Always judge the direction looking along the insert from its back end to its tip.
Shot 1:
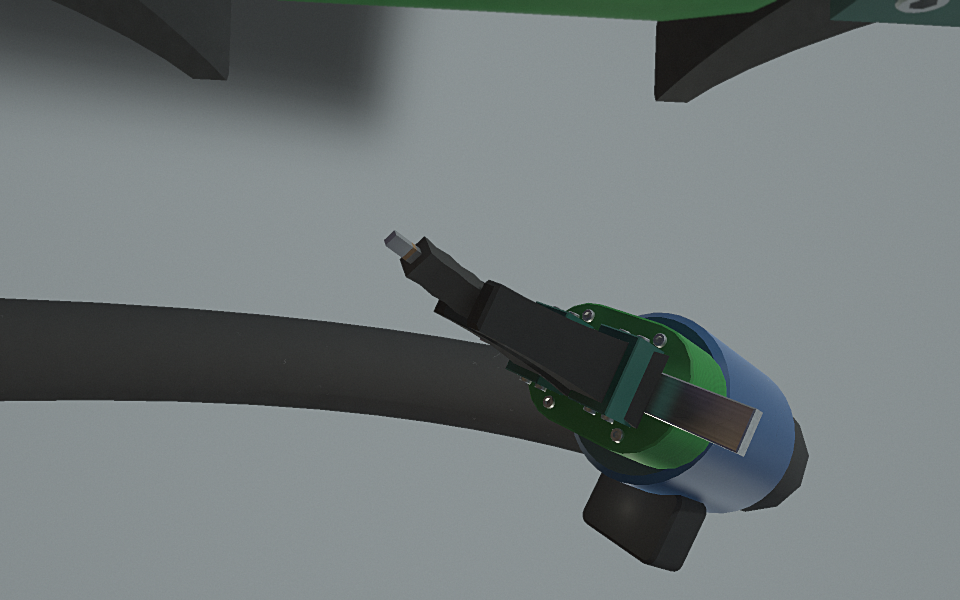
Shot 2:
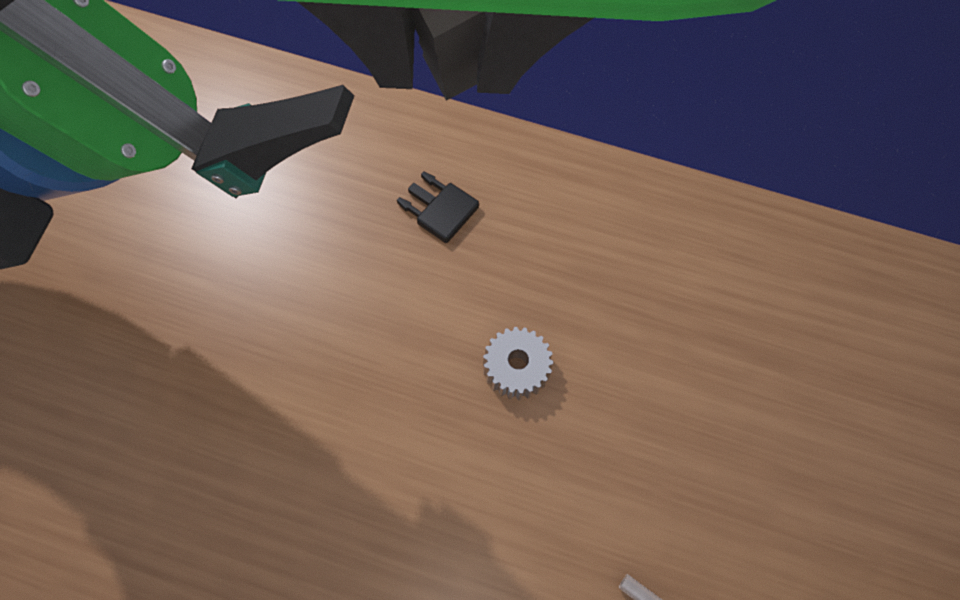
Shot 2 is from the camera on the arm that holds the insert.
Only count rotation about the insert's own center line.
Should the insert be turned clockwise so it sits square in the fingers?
Yes
